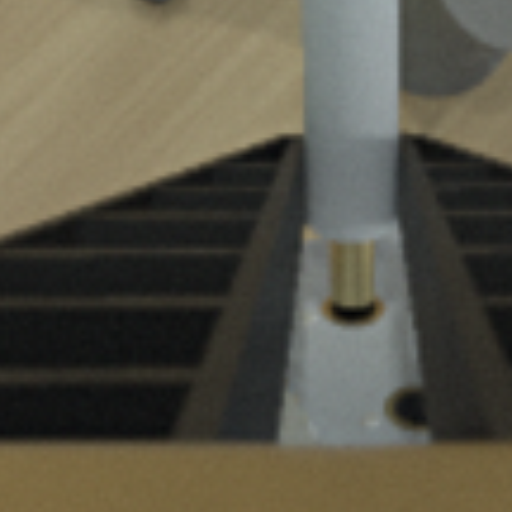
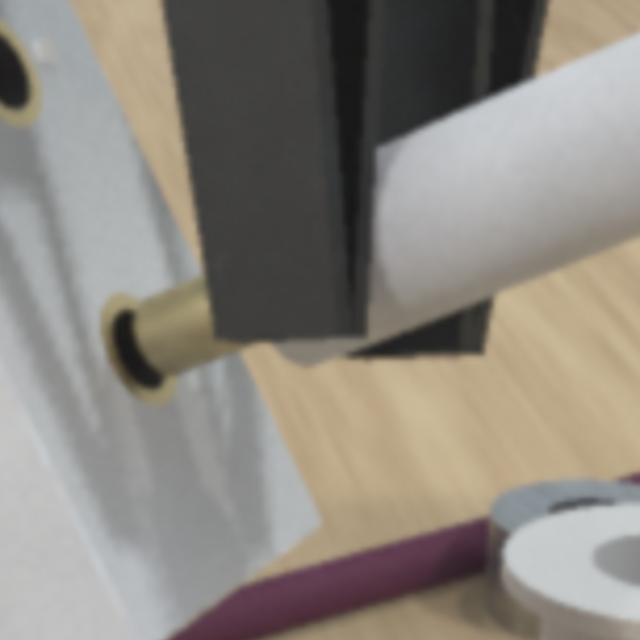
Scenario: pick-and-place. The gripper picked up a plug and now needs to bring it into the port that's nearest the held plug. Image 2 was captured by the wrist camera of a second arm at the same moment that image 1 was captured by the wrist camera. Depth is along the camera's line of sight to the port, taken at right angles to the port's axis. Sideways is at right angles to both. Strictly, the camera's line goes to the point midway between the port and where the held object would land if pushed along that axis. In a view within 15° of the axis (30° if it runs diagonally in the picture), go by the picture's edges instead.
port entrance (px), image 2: [139, 349]
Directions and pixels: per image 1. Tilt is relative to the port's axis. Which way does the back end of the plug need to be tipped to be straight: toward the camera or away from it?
The back end needs to be tipped toward the camera.
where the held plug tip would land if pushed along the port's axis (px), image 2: [138, 348]
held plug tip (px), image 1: [352, 300]
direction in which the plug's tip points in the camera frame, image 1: [0.02, 0.94, 0.34]
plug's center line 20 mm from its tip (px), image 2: [402, 236]
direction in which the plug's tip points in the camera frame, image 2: [-0.77, 0.22, 0.60]
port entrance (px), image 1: [352, 308]
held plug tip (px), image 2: [152, 341]
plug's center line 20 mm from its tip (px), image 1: [351, 150]
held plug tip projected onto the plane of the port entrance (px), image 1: [352, 309]
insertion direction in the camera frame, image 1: [0.03, 0.92, 0.39]
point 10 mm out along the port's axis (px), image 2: [257, 291]
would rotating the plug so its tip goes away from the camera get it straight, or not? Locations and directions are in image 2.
no
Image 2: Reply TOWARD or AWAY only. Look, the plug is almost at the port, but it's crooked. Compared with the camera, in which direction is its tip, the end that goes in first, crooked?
AWAY
